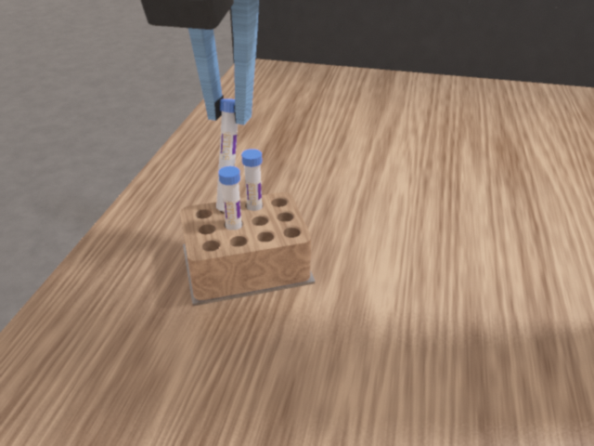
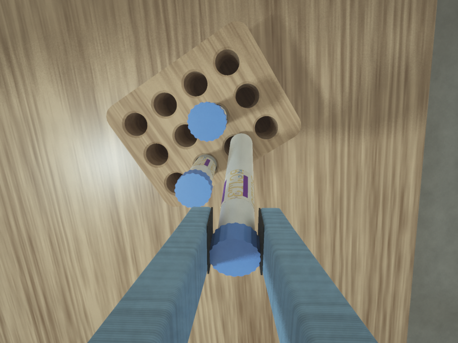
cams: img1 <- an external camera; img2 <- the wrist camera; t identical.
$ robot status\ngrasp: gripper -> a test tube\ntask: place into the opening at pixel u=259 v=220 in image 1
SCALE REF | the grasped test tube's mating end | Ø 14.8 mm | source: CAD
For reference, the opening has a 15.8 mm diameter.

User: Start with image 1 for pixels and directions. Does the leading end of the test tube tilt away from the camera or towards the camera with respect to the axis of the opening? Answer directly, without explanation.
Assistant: towards
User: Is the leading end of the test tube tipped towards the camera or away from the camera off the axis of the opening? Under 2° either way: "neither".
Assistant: towards
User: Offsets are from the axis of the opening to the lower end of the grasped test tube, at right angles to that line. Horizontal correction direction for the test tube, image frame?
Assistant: right
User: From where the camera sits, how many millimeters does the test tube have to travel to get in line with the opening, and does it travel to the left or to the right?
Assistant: 32.8 mm, to the right
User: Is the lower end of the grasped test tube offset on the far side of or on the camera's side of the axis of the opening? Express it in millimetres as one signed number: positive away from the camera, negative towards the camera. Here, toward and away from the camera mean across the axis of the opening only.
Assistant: 19.8
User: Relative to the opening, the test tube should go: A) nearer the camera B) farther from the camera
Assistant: A
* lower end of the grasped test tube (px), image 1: (223, 208)
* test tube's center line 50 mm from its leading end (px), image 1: (227, 158)
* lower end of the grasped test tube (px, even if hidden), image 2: (241, 143)
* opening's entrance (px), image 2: (185, 136)
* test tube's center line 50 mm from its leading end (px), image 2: (239, 181)
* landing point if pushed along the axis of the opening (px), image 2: (241, 142)
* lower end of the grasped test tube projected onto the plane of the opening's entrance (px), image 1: (224, 210)
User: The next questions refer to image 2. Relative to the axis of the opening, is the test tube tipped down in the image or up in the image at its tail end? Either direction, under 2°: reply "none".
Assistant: down
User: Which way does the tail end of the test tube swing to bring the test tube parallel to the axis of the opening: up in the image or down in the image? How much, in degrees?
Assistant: up, 15°
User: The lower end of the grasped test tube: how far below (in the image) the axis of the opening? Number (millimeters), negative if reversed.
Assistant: 4.4
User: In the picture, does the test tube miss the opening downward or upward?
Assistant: It misses downward in the picture.
